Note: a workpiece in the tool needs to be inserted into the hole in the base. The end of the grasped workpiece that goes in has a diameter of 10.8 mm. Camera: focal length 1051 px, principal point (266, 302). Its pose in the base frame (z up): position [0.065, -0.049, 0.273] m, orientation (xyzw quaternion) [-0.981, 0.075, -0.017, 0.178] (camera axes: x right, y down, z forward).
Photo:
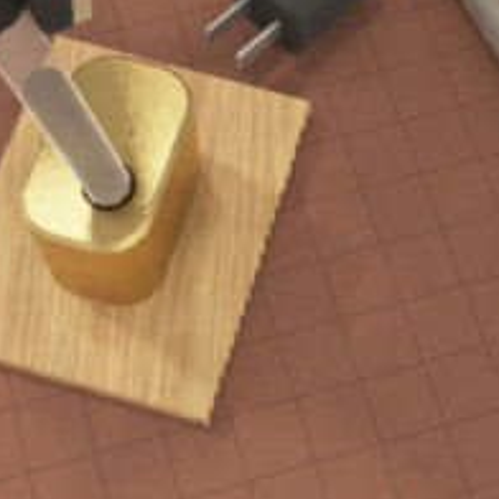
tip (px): (109, 186)
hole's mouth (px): (108, 185)
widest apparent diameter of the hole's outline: 57 px
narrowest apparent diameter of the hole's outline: 50 px
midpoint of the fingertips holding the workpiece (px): (0, 35)
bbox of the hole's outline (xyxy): [80, 160, 137, 210]
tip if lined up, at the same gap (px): (106, 178)
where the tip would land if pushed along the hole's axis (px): (111, 193)

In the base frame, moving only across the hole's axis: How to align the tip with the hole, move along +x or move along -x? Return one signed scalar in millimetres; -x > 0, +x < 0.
0.4

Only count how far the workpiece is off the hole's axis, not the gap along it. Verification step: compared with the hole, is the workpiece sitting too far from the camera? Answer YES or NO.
NO

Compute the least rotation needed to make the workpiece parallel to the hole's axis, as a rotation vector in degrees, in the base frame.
[0, 9, 0]

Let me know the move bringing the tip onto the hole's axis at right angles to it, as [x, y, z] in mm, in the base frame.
[-0.4, 2.2, 0.0]

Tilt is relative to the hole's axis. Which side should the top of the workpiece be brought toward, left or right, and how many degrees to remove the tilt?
Right, 8°

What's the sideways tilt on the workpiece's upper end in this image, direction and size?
Left, 8°
